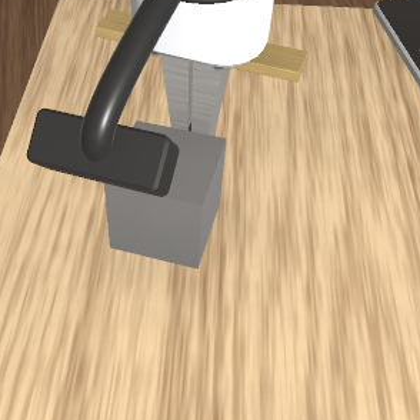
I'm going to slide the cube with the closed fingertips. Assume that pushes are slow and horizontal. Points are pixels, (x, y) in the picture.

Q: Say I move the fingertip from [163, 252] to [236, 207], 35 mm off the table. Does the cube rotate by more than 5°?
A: Yes
